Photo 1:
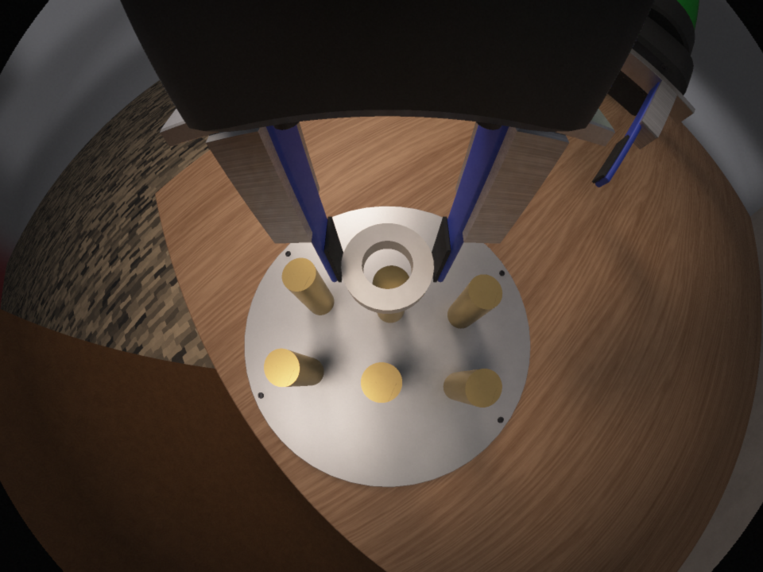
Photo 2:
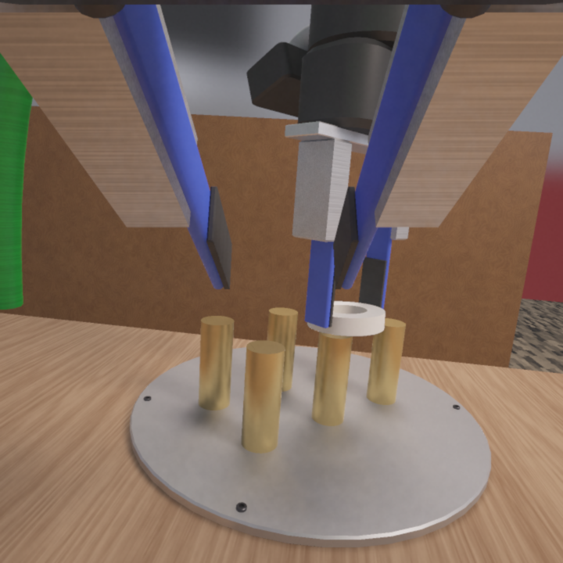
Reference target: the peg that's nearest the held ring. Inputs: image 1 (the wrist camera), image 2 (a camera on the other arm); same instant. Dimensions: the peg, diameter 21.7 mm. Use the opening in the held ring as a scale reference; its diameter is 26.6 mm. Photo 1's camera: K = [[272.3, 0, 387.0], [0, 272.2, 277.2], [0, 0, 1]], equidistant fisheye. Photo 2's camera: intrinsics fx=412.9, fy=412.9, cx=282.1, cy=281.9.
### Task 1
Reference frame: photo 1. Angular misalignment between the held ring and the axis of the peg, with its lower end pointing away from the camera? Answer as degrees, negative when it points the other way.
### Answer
4
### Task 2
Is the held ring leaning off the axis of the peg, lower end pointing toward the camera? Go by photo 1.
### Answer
No
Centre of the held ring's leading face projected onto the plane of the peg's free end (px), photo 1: (387, 274)
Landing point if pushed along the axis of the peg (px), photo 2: (344, 334)
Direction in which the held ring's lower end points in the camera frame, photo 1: [0.00, 0.30, 0.95]
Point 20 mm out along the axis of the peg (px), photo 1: (392, 269)
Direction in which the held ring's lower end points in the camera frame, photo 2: [-0.02, 0.99, 0.15]
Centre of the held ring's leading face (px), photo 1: (387, 270)
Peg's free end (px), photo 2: (336, 333)
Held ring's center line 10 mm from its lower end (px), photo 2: (345, 310)
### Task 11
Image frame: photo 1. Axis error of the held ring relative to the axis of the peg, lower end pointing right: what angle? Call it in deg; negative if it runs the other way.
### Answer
0
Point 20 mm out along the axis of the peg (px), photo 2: (339, 303)
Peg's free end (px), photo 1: (391, 282)
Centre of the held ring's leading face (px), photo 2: (345, 325)
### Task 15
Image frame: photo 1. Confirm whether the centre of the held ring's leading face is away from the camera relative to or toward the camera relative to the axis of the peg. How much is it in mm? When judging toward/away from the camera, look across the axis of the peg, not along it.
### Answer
5 mm away
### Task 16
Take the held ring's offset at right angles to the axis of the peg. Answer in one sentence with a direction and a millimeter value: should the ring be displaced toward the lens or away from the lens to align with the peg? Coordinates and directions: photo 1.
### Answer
It should be displaced 5 mm toward the lens.
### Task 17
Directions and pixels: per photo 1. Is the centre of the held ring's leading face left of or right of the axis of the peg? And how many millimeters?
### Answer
2 mm left
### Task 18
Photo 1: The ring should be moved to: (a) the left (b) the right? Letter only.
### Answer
b
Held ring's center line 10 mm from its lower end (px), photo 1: (387, 264)
